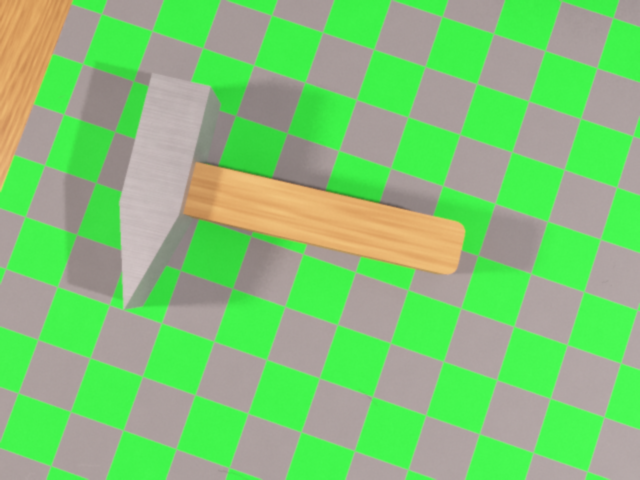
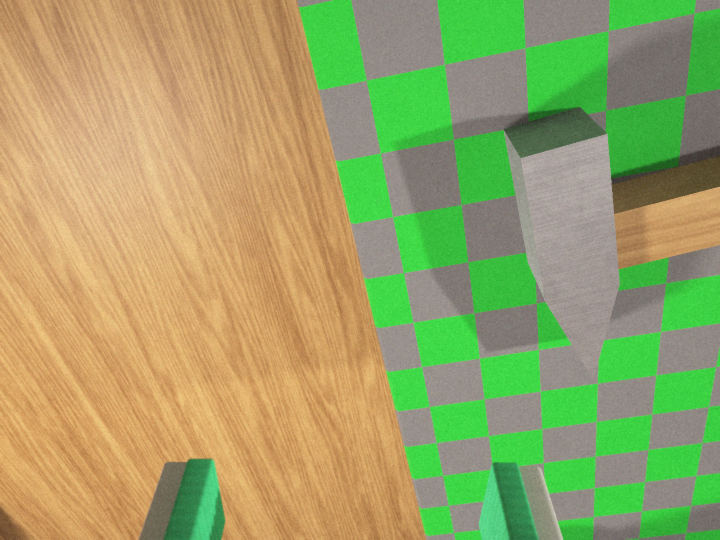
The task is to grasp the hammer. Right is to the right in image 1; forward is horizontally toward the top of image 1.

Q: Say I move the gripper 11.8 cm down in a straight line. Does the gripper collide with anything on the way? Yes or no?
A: No
